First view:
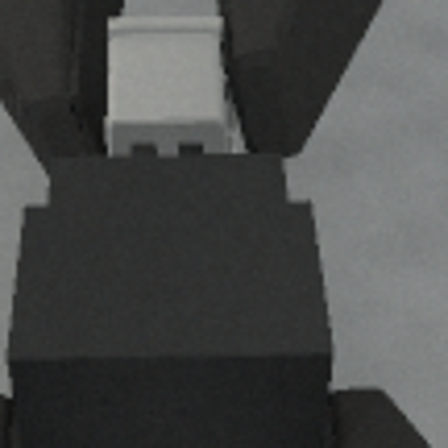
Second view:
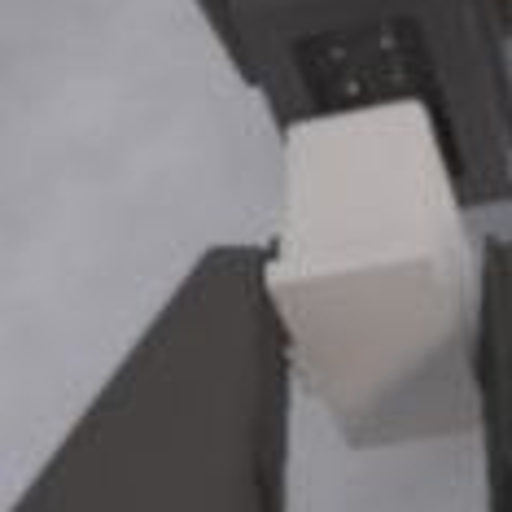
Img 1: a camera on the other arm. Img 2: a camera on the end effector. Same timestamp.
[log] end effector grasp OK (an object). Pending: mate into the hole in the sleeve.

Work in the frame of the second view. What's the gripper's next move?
It's lined up and straight, so guide it straight in.
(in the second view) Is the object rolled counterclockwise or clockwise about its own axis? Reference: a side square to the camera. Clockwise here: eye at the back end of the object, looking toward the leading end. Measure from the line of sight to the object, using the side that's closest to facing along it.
counterclockwise
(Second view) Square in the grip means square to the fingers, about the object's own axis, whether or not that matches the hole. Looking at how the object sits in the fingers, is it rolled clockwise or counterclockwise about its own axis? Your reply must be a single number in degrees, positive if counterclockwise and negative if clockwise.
+14
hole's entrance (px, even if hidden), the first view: [169, 280]
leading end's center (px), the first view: [167, 206]
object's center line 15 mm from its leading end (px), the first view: [166, 114]
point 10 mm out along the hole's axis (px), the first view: [167, 208]
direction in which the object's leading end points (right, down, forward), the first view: [0.00, 0.62, -0.79]
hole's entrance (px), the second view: [381, 112]
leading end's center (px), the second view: [383, 197]
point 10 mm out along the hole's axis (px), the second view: [383, 195]
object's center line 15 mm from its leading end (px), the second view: [386, 342]
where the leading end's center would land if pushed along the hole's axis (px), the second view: [381, 113]
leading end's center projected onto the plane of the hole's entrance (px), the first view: [169, 280]
